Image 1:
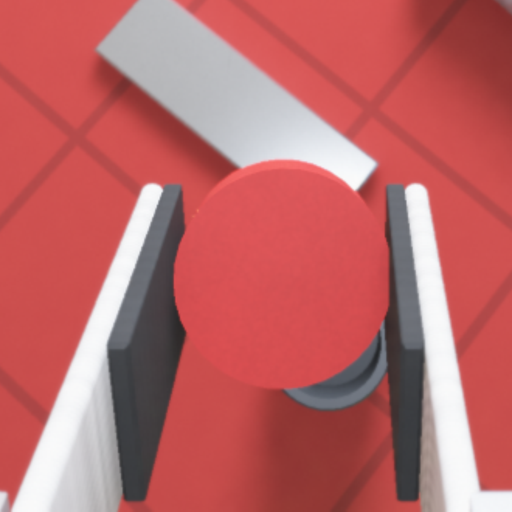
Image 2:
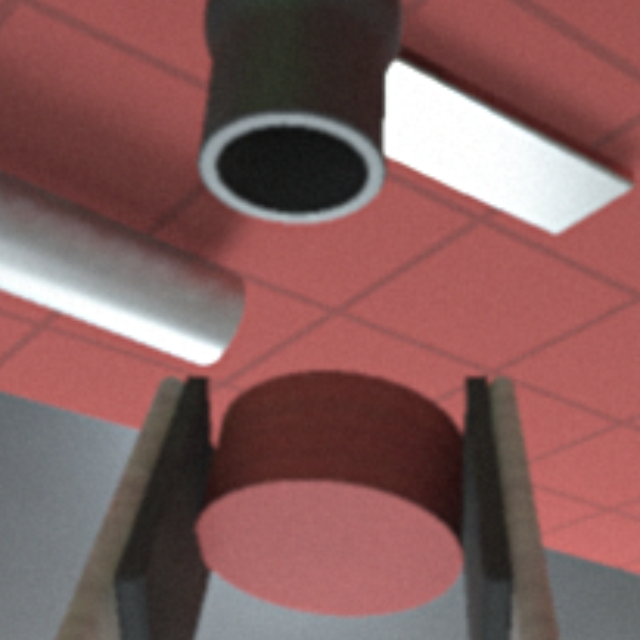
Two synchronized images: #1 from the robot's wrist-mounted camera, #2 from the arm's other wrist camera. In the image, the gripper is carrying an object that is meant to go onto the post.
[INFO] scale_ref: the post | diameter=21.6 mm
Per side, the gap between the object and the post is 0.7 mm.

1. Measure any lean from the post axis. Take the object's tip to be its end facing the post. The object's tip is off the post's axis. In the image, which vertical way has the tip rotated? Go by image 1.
Up
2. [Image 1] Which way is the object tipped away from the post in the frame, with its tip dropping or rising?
rising
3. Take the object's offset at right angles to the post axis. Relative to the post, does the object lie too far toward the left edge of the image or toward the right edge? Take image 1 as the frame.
It lies too far toward the left edge.
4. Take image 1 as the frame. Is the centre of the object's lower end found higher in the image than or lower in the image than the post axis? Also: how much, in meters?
Higher, 0.0140 m
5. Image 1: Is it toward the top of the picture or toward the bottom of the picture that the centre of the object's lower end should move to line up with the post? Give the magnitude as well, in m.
Down, 0.0140 m
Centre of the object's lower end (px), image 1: (283, 256)
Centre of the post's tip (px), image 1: (328, 342)
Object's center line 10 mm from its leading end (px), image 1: (283, 272)
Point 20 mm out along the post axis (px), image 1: (326, 356)
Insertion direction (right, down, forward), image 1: [0.00, 0.23, 0.97]
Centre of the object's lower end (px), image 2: (343, 444)
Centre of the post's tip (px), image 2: (292, 172)
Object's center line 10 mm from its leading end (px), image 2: (332, 526)
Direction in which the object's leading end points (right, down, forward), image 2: [0.07, -0.69, 0.72]
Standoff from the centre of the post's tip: 0.0270 m
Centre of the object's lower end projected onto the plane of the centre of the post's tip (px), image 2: (350, 238)
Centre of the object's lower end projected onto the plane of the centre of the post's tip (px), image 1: (293, 255)
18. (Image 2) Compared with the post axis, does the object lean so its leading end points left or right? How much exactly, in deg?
Right, 5°
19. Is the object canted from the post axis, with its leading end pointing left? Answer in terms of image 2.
No
